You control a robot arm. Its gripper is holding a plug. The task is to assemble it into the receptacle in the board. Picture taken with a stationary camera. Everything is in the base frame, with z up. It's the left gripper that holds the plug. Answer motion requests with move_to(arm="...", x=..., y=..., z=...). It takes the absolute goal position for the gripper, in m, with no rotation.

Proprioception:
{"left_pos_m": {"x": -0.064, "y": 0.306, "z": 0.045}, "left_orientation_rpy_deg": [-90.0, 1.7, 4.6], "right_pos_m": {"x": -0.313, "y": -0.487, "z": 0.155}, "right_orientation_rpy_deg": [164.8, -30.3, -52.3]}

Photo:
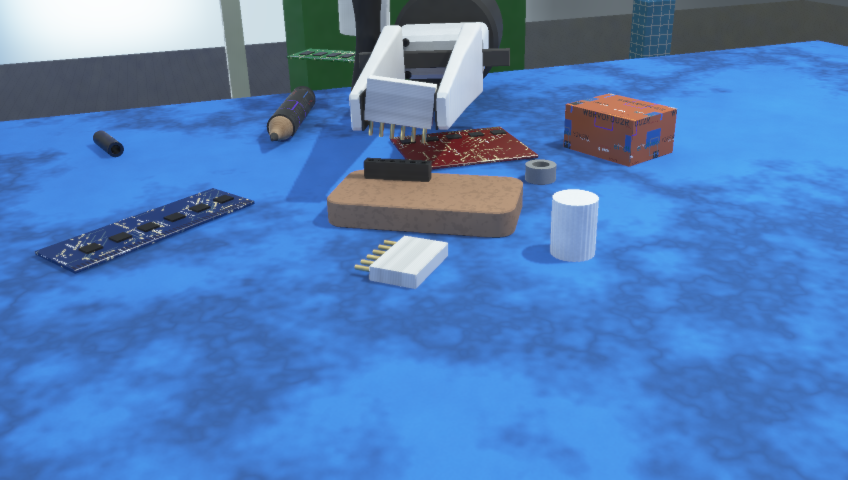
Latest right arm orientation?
[164.8, -30.3, -52.3]

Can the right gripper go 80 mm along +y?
move_to(arm="right", x=-0.313, y=-0.407, z=0.155)
